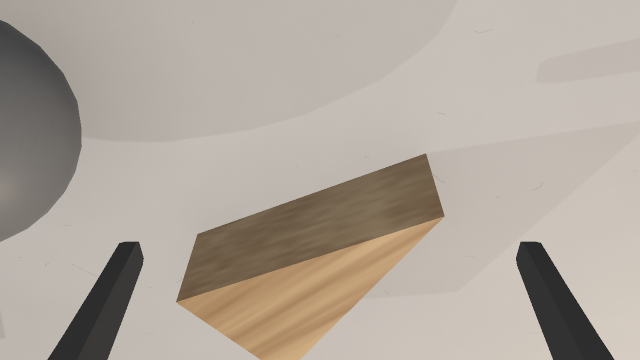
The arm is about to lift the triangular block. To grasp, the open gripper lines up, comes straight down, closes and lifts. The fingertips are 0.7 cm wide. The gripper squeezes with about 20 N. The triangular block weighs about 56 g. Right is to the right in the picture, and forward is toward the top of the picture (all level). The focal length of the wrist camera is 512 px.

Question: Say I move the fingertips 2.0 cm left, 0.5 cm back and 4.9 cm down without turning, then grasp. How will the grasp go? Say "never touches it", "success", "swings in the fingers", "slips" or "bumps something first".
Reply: bumps something first

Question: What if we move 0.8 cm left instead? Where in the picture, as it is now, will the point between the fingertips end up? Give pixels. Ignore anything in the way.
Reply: (297, 249)

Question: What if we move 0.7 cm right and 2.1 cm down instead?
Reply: (351, 201)

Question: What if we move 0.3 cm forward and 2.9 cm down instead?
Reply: (328, 176)

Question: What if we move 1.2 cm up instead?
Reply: (328, 282)

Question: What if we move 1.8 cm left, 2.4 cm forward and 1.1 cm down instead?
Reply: (257, 147)
